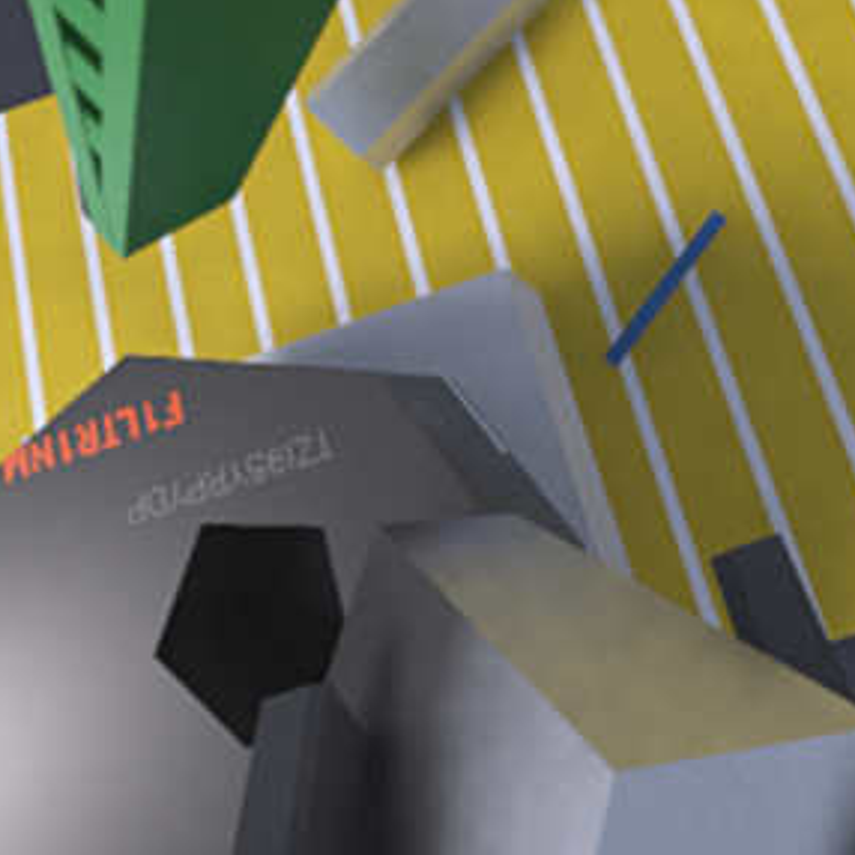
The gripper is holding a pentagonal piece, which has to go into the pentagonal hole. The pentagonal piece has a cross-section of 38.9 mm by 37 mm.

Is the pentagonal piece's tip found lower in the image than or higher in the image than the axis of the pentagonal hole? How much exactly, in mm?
higher, 3.9 mm
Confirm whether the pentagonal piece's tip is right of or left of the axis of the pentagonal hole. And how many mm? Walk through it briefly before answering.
Tip at (447, 626), pentagonal hole at (255, 622)
Gap along the axis ≈ 13.5 mm
Pushed straight in, it lands at (464, 606)
Its miss has a component of 207.9 px right
Scale that way ≈ 5.33 px/mm
Offset = 207.9 / 5.33 = 39.0 mm
Answer: right, 39.0 mm
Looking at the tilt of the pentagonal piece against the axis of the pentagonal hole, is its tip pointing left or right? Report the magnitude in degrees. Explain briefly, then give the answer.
Tip at (447, 626)
50 mm back along its center line: (566, 765)
If it were straight, that would be at (343, 744)
The difference has a component of 211.2 px right
At about 8.89 px/mm, that's 211.2 / 8.89 = 23.8 mm
Its tail end leans asin(23.8 / 50) = 28° that way, so its tip points left
Answer: left, 28 degrees
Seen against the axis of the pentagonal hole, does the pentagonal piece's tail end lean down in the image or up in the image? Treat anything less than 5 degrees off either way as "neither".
neither
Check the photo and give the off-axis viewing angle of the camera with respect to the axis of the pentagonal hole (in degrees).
27 degrees
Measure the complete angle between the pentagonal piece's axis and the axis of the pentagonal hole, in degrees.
29 degrees
